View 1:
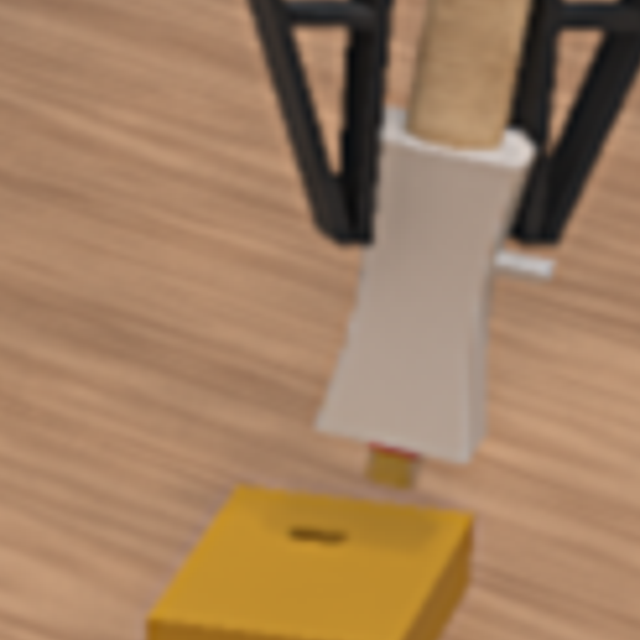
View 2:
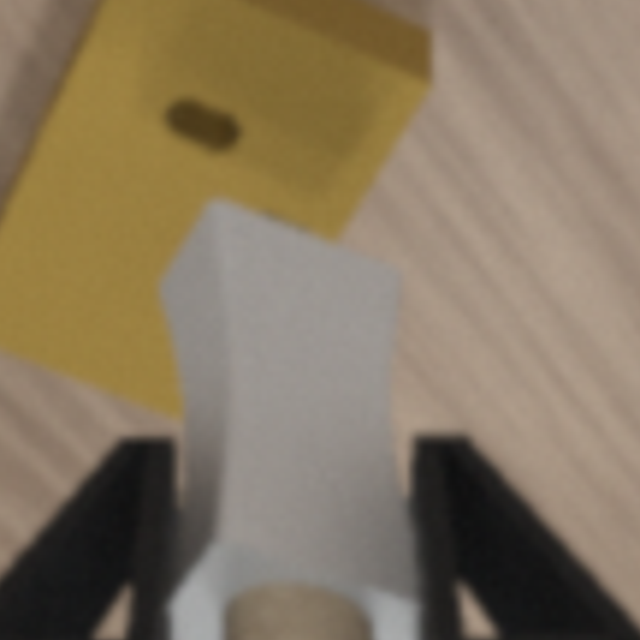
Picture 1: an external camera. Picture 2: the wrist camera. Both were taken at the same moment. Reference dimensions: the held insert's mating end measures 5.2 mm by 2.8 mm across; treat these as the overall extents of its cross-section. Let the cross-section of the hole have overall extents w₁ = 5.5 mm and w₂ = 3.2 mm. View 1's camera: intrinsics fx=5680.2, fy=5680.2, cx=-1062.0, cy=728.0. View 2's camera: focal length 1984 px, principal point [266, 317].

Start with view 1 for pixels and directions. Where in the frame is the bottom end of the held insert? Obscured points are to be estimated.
[391, 480]

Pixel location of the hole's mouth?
[316, 534]

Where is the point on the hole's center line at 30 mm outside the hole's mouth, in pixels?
[334, 243]

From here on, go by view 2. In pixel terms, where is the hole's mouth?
[202, 127]

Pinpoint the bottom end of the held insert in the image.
[278, 232]

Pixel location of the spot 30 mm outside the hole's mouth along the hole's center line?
[162, 393]

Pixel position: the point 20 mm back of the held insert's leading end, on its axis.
[288, 432]

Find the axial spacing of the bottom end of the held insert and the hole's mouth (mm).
7 mm

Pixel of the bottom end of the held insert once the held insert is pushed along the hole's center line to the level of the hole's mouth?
[283, 177]

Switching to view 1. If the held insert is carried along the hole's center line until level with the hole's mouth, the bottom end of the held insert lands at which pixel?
[387, 548]

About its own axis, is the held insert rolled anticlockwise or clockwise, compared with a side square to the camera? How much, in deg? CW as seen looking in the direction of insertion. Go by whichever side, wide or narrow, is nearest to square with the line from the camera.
Unclear from this view: somewhere between 20 degrees clockwise and 24 degrees anticlockwise. A closer look or another angle would help.

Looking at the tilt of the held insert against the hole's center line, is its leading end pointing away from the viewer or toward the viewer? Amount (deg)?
away, 3 degrees

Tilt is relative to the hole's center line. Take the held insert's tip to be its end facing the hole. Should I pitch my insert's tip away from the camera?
No.

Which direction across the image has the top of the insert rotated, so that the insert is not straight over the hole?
Right

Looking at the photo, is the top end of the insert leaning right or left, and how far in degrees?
Right, 6°

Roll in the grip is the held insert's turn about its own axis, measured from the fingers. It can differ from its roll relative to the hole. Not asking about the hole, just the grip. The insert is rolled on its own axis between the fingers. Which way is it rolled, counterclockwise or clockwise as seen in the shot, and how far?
Clockwise, 28°

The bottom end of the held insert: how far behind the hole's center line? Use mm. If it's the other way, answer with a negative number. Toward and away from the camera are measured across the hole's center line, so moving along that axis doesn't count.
-3

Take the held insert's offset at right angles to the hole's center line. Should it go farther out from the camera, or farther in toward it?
Farther out from the camera, 3 mm.
